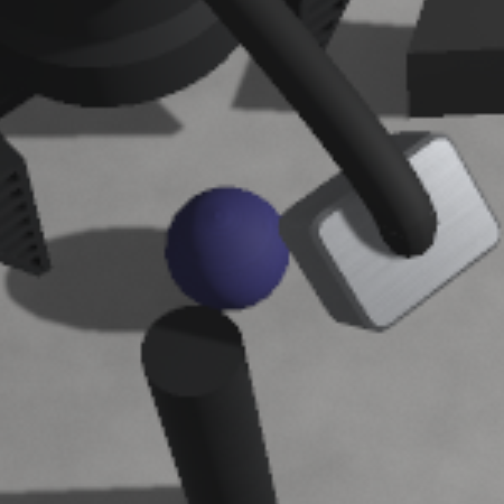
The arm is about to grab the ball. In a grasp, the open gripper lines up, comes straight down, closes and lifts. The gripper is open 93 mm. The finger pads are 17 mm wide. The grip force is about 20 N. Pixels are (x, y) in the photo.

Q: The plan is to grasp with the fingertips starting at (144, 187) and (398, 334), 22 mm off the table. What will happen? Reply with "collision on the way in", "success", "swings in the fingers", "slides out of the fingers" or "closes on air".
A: success
